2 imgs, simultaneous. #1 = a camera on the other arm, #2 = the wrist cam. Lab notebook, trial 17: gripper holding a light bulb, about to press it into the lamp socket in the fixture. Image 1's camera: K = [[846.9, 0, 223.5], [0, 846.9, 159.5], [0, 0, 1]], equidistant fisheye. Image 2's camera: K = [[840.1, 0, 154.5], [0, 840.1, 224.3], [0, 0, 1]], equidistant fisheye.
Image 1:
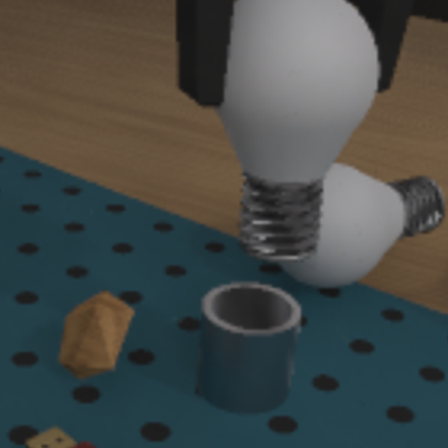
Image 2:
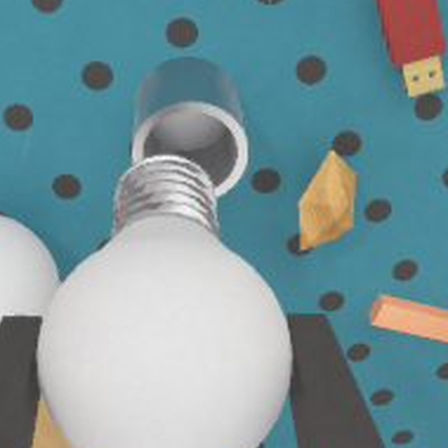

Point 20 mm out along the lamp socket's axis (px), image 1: [257, 253]
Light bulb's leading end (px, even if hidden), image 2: [165, 194]
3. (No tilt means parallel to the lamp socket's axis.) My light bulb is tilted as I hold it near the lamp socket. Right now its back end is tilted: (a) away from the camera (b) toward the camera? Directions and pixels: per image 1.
a
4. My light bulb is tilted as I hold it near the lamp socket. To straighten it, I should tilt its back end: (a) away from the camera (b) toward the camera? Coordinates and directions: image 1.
b
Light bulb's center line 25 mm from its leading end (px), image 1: [283, 171]
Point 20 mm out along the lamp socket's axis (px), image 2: [192, 192]
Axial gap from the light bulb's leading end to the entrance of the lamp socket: 21 mm
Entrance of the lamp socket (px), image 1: [251, 307]
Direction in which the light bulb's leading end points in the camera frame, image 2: [0.01, -0.62, 0.79]
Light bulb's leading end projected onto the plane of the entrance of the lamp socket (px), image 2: [165, 153]
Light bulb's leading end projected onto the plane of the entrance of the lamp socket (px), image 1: [270, 304]
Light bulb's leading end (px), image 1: [277, 246]
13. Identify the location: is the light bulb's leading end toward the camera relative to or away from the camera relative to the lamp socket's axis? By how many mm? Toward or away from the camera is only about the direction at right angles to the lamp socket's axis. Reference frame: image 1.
4 mm away
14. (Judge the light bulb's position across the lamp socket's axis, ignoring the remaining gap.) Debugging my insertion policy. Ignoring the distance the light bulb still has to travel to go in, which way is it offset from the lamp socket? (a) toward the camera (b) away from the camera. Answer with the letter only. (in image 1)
b
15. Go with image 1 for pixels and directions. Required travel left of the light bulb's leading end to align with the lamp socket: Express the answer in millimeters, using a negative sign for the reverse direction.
6
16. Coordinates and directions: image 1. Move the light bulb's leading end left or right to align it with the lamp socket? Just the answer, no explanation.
Left
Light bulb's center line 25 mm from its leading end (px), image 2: [164, 257]
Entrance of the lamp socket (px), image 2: [190, 154]
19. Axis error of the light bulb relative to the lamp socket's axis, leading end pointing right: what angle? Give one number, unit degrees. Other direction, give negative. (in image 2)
0.4
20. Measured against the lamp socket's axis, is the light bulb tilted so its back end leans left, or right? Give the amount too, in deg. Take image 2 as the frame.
0.4 deg left
